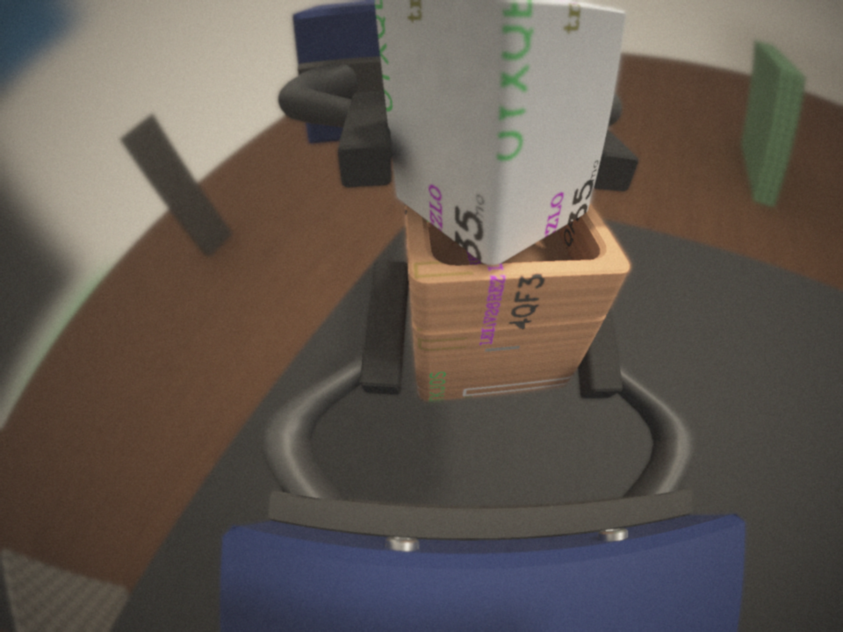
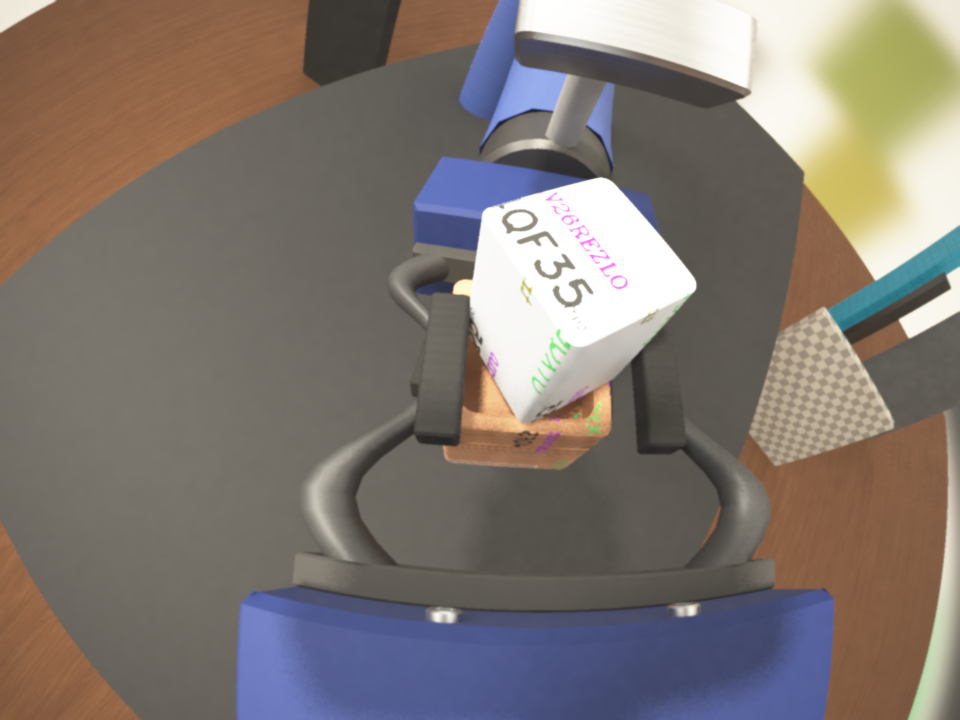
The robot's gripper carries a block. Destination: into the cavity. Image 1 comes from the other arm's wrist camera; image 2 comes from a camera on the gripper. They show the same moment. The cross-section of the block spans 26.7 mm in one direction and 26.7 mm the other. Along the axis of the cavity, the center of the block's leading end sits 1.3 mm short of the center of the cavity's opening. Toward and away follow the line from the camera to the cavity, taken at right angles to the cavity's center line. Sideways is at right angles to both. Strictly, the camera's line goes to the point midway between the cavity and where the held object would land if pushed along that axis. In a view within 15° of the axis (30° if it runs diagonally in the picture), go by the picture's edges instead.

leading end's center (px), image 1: (492, 199)
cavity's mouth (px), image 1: (505, 205)
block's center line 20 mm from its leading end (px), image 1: (498, 95)
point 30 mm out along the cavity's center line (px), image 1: (524, 44)
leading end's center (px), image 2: (542, 350)
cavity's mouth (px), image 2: (530, 352)
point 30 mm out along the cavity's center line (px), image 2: (559, 273)
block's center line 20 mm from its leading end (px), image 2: (566, 303)
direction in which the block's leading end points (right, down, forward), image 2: [-0.10, 0.43, 0.90]
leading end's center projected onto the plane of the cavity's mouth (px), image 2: (541, 353)
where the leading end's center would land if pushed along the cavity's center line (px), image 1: (491, 205)

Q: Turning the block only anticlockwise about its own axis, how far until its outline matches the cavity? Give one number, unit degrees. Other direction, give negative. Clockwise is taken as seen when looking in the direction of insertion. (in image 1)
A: -32

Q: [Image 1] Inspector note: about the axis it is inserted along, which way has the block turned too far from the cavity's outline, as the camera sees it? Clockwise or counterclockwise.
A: counterclockwise

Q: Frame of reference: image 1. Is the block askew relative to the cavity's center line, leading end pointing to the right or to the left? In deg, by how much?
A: 2° right

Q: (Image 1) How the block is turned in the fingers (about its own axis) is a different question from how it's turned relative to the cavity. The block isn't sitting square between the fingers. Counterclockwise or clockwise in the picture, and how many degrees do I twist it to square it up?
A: Clockwise, 32°

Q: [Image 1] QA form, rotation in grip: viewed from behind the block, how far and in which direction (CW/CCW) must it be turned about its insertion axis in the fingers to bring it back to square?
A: 32° CW

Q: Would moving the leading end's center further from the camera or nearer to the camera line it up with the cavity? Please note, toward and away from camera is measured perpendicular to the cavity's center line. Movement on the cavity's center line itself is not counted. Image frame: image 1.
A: further

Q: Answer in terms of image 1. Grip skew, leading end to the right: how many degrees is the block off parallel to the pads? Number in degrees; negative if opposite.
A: 4
